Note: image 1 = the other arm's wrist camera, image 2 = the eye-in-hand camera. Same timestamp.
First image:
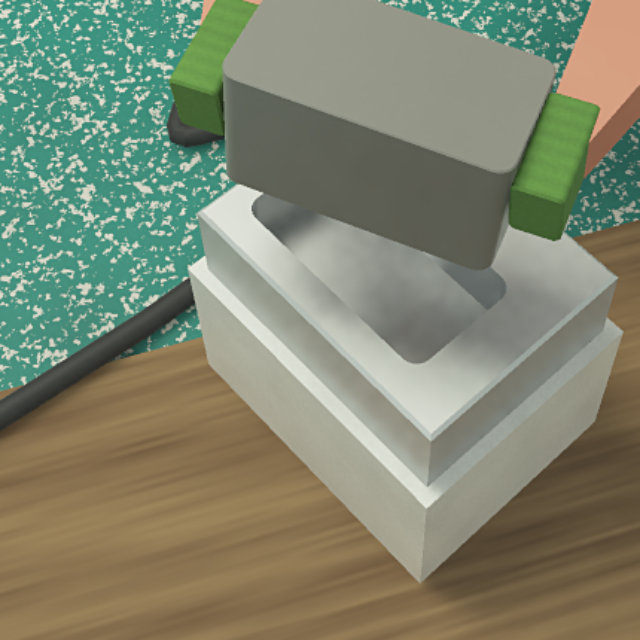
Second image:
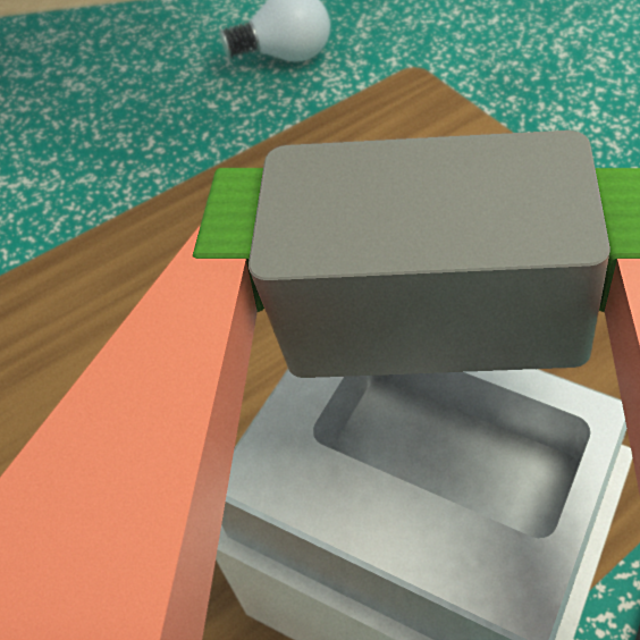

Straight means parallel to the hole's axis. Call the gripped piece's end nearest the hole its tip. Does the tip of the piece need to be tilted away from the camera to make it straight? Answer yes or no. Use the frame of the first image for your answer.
yes

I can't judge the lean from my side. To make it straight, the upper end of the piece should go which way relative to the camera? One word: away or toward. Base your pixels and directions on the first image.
toward

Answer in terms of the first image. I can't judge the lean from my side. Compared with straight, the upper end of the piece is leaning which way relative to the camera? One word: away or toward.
away

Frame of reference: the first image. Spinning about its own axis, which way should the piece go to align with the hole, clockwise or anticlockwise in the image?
It should go clockwise.

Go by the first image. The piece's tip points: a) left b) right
a

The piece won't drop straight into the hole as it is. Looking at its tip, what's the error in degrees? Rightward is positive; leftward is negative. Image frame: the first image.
-3.6°

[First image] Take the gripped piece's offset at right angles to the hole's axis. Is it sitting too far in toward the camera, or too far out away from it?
Too far in toward the camera

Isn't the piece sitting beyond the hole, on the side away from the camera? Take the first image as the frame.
No

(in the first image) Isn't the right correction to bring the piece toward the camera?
No
